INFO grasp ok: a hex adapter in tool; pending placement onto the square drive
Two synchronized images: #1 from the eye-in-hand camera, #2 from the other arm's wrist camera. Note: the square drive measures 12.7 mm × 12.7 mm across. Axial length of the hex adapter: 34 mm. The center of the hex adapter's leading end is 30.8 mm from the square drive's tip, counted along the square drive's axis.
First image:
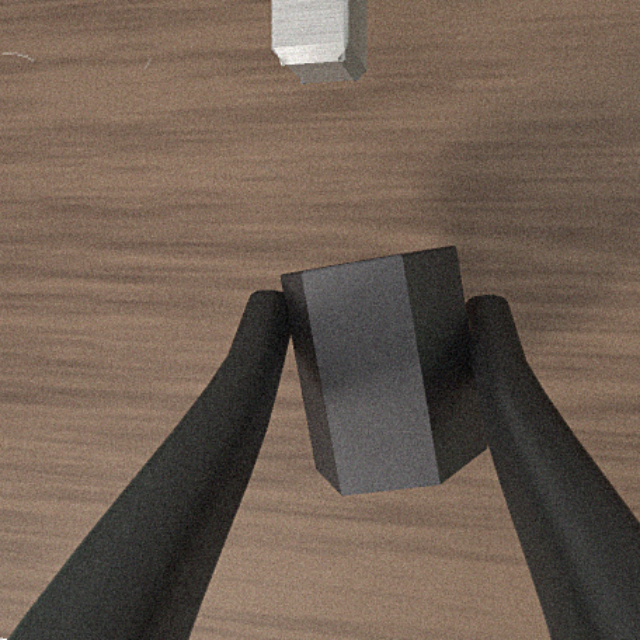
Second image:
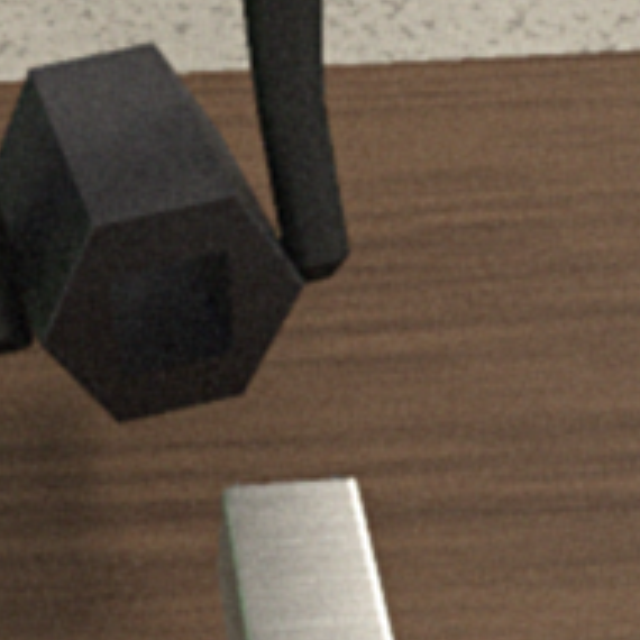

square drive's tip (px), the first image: (321, 72)
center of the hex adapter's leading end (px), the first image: (366, 260)
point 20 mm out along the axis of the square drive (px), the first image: (321, 194)
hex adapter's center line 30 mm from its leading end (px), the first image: (396, 434)
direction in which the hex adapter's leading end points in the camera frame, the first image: [-0.17, -0.98, -0.09]
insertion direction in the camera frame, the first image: [0.00, -1.00, -0.03]
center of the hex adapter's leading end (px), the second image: (173, 316)
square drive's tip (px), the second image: (282, 515)
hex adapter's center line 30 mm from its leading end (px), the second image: (111, 176)
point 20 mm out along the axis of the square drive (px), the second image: (255, 372)
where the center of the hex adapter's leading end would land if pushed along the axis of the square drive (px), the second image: (205, 527)
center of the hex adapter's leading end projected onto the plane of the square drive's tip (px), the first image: (366, 71)

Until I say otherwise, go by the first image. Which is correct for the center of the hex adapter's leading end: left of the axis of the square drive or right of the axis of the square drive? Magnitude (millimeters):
right, 7.4 mm

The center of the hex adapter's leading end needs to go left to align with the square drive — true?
yes

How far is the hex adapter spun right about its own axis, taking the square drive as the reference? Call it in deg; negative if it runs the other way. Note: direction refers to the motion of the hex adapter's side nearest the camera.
+4

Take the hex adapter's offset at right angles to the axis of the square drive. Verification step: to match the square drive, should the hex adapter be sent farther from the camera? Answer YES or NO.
YES

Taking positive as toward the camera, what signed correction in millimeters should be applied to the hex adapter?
-1.1 mm

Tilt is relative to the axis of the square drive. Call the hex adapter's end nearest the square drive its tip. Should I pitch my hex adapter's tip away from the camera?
Yes.
